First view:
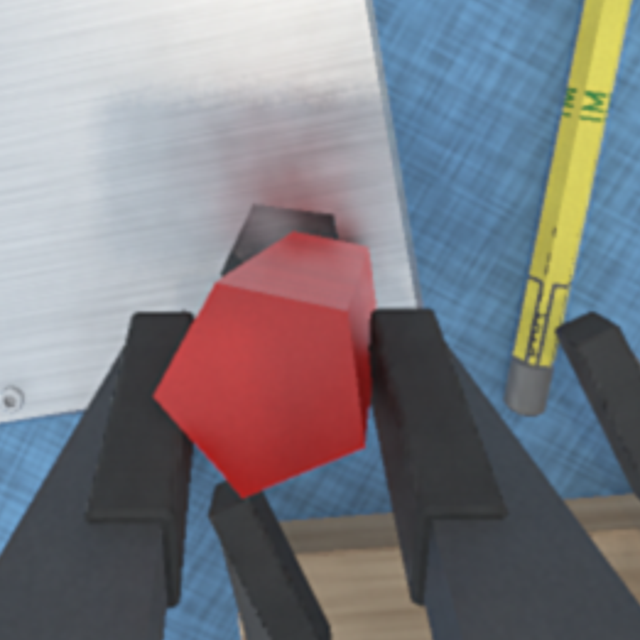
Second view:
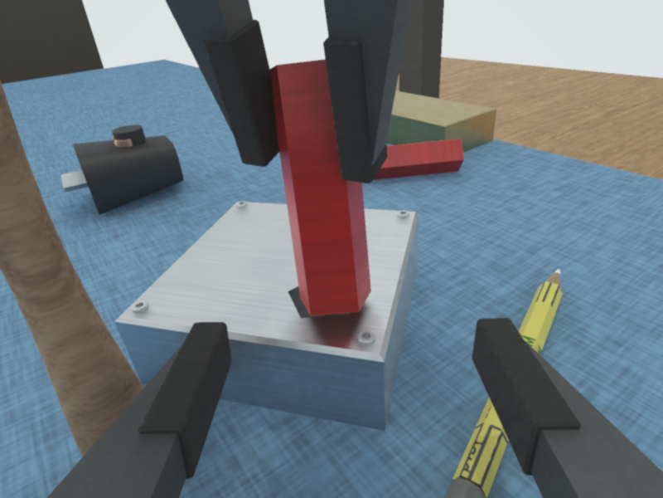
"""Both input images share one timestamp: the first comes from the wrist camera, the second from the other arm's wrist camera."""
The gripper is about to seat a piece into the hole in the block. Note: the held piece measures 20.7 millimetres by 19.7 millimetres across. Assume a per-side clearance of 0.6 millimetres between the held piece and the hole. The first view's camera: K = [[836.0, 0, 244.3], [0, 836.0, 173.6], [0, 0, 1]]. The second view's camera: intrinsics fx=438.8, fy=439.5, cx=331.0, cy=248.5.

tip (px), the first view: (321, 290)
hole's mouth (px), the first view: (286, 262)
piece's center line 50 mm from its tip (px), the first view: (280, 359)
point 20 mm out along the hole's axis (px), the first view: (286, 302)
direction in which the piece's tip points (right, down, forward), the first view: [0.18, -0.01, 0.98]
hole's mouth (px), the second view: (324, 295)
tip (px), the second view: (335, 299)
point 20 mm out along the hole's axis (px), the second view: (318, 237)
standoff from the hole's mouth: 3.1 mm
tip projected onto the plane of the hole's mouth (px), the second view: (336, 307)
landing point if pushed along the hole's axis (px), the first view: (320, 284)
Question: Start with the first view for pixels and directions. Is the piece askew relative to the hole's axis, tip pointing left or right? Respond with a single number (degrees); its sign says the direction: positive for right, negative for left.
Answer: 6.7
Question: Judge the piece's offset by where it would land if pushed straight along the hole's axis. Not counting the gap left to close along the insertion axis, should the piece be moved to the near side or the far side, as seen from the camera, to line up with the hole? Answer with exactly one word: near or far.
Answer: near
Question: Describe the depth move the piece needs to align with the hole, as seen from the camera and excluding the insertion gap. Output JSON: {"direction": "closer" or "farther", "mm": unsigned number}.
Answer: {"direction": "closer", "mm": 4.3}
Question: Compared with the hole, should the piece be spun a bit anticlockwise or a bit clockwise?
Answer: anticlockwise
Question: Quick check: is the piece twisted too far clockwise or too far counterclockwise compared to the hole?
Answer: clockwise
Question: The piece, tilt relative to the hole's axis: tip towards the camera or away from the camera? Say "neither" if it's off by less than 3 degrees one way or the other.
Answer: away
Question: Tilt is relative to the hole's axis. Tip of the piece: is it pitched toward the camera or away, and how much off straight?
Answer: Away, 10.7°
